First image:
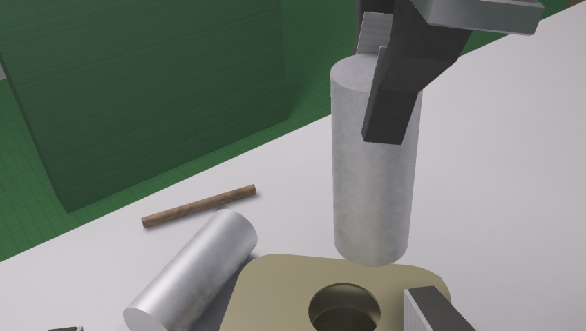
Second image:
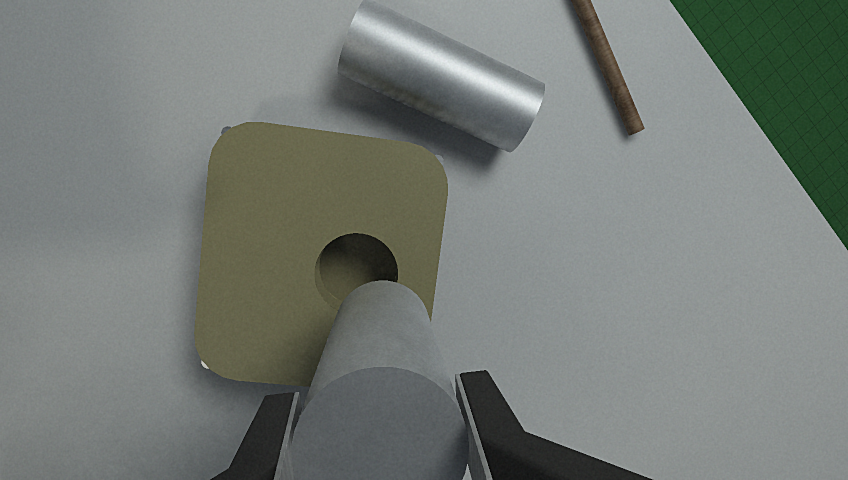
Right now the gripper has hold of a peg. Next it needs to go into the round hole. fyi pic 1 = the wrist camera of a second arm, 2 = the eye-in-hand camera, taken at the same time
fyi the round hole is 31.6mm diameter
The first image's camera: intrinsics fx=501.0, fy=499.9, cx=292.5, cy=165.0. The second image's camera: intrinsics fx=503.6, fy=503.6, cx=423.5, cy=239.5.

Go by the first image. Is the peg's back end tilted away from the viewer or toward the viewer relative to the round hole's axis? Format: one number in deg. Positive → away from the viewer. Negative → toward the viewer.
-1

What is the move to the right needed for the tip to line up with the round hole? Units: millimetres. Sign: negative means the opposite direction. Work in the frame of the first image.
-10.5

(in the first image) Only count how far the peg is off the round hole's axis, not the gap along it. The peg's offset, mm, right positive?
10.5 mm

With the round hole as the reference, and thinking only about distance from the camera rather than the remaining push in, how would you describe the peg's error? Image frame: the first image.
Further from the camera than the target

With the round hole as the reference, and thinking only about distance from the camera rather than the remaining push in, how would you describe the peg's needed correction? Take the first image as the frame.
Closer to the camera
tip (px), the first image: x=370, y=239
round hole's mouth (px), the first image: x=344, y=310
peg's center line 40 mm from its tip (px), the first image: x=373, y=160
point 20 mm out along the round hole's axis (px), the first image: x=344, y=278
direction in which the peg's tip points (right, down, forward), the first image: [0.06, 0.81, 0.58]
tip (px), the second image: x=382, y=327
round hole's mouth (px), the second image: x=356, y=274
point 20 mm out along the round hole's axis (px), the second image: x=354, y=285
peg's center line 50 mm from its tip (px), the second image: x=381, y=391
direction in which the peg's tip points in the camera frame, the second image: [-0.08, -0.11, 0.99]
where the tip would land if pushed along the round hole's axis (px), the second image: x=381, y=302
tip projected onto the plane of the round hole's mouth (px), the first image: x=368, y=293
